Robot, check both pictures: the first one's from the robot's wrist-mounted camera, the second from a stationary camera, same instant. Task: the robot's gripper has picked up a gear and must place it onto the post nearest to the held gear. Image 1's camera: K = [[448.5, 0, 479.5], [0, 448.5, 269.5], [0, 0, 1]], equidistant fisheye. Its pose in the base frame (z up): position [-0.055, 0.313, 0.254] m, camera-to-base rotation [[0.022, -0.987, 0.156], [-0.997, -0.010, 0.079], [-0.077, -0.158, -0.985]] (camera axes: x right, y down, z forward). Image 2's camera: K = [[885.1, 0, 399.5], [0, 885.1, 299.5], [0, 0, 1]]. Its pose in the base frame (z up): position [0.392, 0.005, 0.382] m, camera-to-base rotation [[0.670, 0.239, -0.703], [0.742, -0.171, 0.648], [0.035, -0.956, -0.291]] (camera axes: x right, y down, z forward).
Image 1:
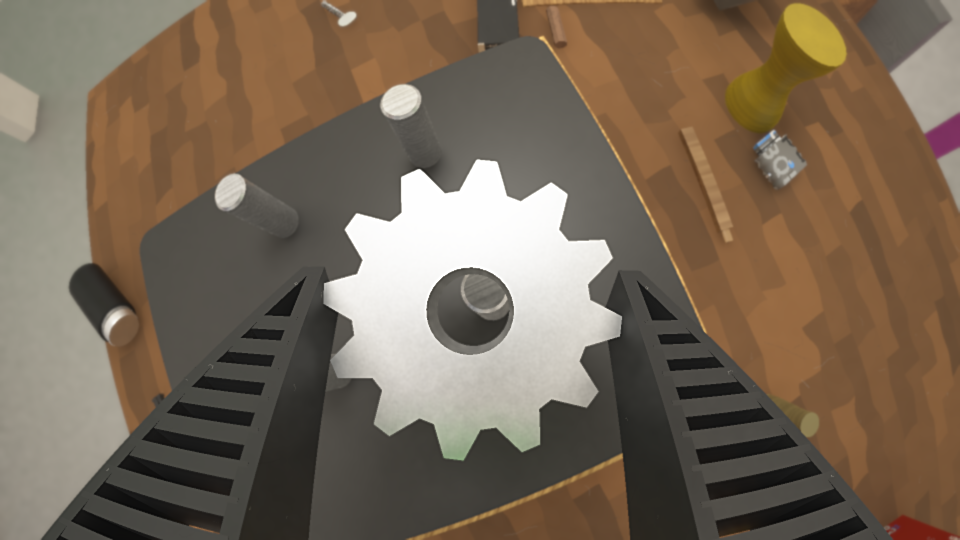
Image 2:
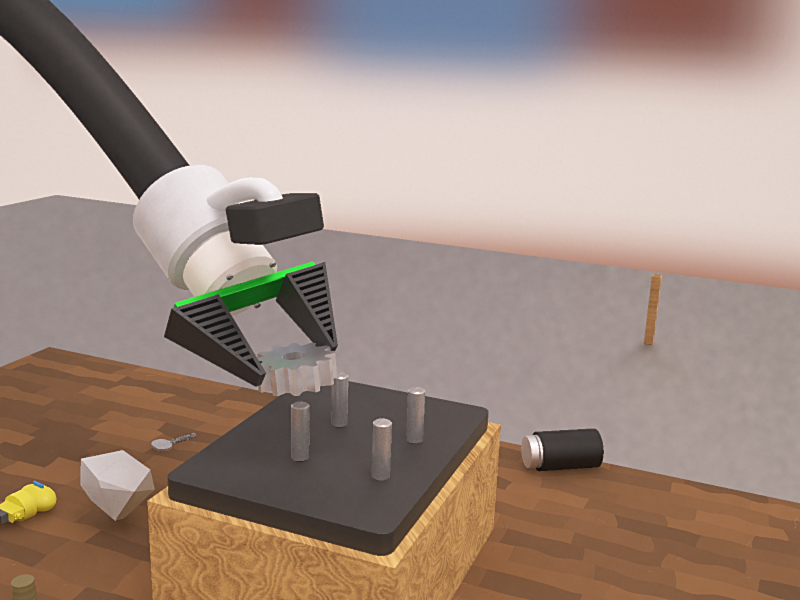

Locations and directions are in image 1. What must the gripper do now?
Swing the gear's top 3° left and 5° toward the top of the picture, pivoting on its lower end. Move the gear 1.5 mm right and 6.3 mm toward the top of the picture. Then slide it straight on.

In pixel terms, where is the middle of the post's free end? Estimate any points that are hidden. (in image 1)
(484, 288)

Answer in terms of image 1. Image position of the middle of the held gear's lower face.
(473, 310)

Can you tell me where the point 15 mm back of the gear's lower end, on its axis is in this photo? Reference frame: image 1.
(470, 310)

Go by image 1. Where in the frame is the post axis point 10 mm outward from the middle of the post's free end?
(482, 283)

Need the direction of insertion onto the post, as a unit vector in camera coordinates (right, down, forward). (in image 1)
[0.08, 0.16, 0.98]

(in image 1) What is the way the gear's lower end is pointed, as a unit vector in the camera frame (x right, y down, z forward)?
[0.02, 0.08, 1.00]

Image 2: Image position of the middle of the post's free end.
(300, 404)

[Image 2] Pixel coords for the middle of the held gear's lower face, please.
(296, 380)

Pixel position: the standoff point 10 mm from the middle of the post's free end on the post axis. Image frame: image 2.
(300, 390)

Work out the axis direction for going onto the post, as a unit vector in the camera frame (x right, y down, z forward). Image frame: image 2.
[-0.03, 0.96, 0.29]

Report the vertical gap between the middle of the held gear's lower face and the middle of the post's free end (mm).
14.5 mm

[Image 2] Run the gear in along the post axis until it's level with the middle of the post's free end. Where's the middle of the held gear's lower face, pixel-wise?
(296, 401)

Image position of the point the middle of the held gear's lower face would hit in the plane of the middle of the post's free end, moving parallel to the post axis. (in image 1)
(478, 314)

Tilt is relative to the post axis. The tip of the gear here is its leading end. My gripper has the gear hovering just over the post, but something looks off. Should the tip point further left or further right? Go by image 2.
Further left.
